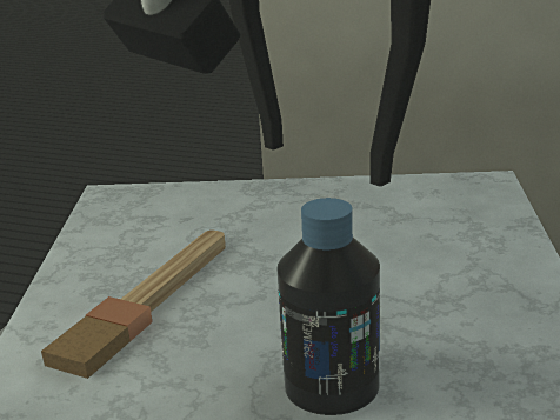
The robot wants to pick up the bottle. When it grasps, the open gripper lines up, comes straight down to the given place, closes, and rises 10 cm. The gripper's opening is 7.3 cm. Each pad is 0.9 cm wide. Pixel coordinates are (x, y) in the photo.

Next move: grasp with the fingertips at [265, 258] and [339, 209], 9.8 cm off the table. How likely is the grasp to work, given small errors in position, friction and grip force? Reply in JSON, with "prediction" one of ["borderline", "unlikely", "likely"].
{"prediction": "unlikely"}
